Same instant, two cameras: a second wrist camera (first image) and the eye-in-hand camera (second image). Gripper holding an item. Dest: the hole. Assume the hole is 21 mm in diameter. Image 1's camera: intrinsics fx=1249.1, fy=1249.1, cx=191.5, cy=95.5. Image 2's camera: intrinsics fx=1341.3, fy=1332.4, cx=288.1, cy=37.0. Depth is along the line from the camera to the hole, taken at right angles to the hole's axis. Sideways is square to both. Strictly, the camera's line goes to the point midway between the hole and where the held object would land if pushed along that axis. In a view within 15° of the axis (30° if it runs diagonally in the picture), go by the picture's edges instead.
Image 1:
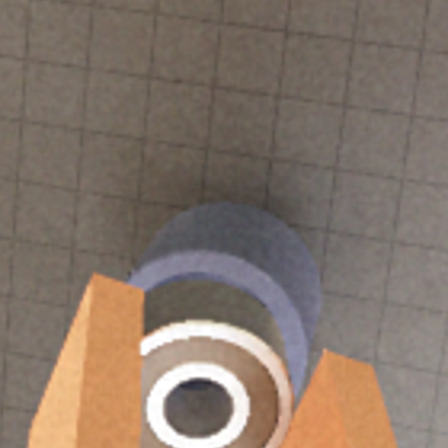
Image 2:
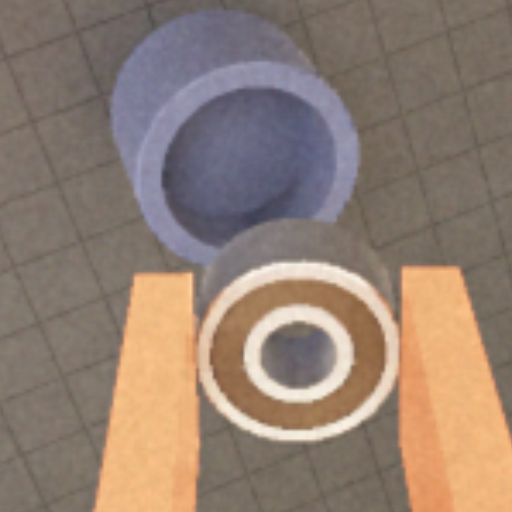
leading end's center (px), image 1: [195, 360]
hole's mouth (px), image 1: [203, 348]
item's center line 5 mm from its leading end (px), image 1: [196, 384]
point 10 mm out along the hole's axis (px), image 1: [187, 382]
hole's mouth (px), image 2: [250, 170]
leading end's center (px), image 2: [295, 305]
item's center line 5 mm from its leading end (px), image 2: [297, 330]
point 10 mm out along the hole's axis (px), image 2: [272, 207]
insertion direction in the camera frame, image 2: [-0.27, -0.32, 0.91]
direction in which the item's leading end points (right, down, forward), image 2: [-0.03, -0.32, 0.95]
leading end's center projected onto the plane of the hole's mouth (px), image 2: [253, 227]
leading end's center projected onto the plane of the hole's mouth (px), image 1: [223, 299]
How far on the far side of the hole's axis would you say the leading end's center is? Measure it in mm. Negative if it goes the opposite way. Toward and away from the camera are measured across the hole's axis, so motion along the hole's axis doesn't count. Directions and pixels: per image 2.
+7
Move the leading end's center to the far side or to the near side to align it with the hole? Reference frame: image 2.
near side
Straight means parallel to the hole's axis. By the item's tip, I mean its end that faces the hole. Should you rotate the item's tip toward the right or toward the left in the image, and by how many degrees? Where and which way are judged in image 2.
Toward the left, 12°
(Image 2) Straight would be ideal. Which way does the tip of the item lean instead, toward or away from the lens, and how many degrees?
Away from the lens, 7°
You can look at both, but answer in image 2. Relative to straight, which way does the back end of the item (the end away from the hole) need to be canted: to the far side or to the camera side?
Far side
